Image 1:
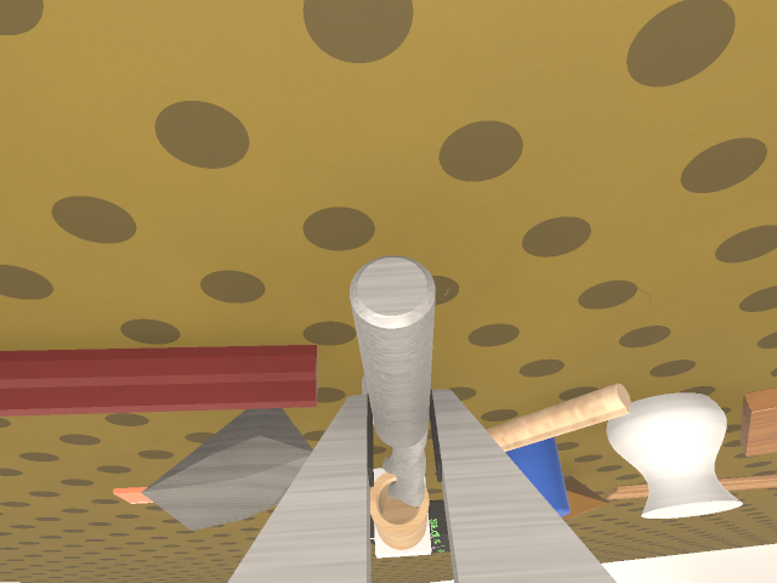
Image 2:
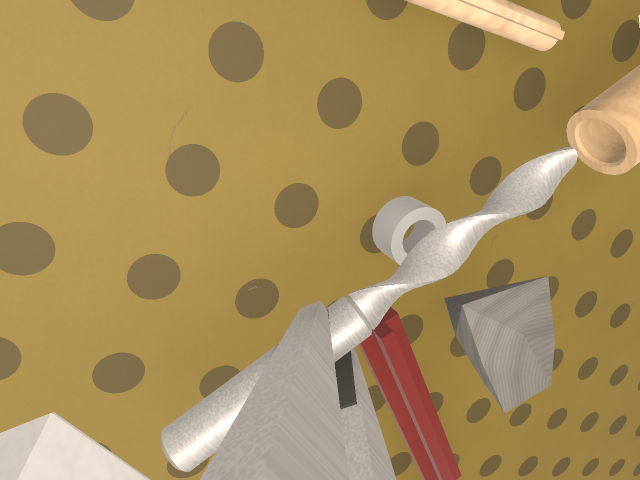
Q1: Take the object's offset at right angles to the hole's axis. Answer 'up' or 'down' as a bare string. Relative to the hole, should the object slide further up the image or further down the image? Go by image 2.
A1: down
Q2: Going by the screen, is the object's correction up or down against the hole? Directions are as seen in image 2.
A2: The correction is down on the screen.
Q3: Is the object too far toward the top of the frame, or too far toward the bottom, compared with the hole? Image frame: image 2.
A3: Too far toward the top
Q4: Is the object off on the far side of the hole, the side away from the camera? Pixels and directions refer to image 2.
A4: No
